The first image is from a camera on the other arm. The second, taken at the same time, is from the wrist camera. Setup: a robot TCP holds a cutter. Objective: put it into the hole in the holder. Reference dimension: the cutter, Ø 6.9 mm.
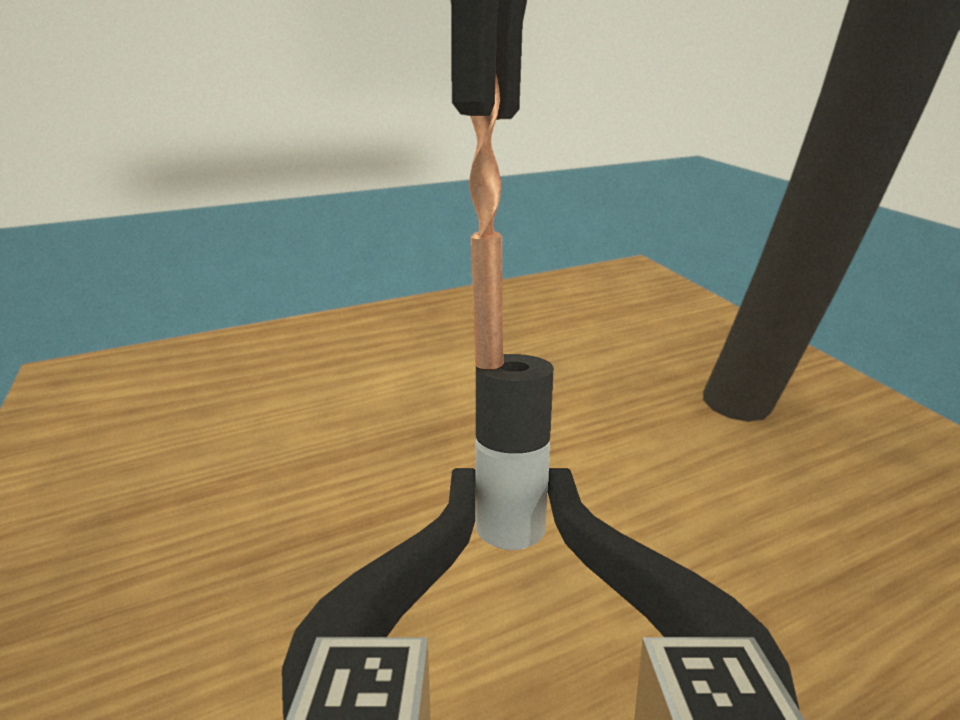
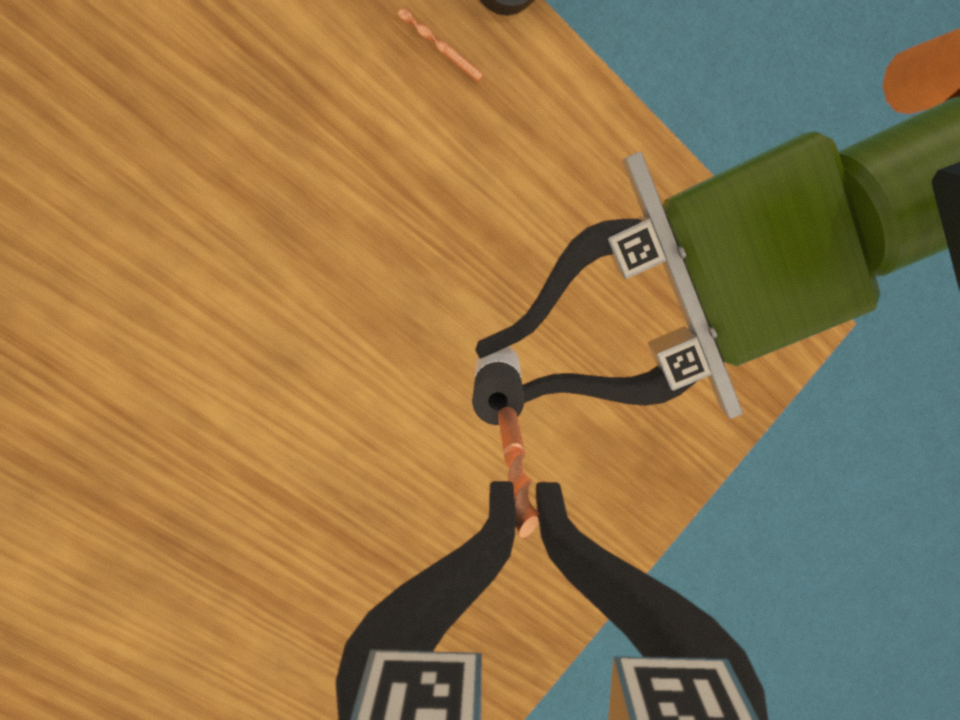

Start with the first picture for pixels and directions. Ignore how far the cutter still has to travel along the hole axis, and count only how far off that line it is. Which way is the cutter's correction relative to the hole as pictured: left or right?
Right

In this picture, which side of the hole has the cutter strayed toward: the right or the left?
It has strayed toward the left.

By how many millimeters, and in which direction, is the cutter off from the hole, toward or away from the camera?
1.0 mm toward the camera

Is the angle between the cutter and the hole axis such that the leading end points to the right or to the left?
Right

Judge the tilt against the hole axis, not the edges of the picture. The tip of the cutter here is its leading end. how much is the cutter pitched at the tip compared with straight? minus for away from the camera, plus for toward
-3°

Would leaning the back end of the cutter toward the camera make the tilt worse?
Yes
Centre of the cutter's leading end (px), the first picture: (489, 366)
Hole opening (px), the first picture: (514, 366)
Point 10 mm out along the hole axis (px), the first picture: (515, 327)
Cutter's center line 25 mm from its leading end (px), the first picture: (487, 265)
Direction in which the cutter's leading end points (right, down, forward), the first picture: [0.03, 0.92, 0.38]
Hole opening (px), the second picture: (498, 401)
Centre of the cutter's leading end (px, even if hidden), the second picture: (507, 415)
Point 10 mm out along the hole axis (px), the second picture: (498, 411)
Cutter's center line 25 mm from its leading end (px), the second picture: (512, 444)
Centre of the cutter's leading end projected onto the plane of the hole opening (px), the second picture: (507, 414)
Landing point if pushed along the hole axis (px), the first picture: (489, 367)

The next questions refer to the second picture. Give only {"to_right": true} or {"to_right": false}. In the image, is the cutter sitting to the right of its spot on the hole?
{"to_right": true}

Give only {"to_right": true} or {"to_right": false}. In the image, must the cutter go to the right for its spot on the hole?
{"to_right": false}
